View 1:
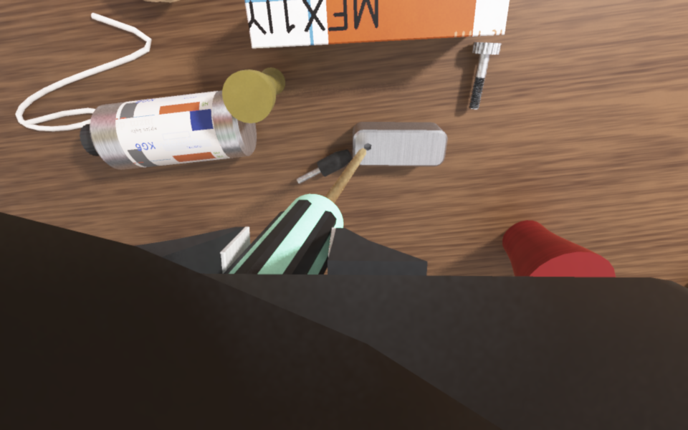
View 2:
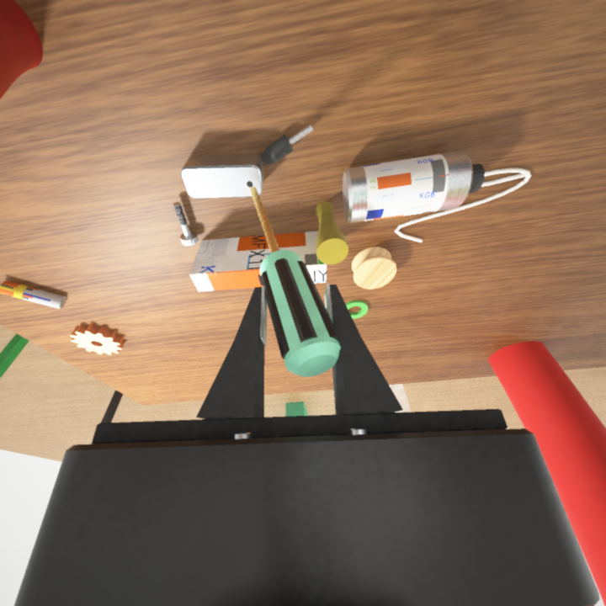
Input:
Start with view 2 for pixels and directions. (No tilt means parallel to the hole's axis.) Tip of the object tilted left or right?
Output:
Left

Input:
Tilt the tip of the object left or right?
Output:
Right

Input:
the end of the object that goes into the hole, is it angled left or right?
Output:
left

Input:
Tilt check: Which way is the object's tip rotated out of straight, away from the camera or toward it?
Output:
The tip is rotated 4.6° away from the camera.

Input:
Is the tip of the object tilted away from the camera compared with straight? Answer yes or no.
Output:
yes

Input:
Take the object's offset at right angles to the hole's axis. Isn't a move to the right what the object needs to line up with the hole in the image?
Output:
No

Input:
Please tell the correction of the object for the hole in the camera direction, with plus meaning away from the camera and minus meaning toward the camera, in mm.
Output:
+1.3 mm

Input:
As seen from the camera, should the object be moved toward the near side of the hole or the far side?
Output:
far

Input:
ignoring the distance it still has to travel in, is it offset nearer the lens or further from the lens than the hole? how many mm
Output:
nearer the lens, 1.3 mm
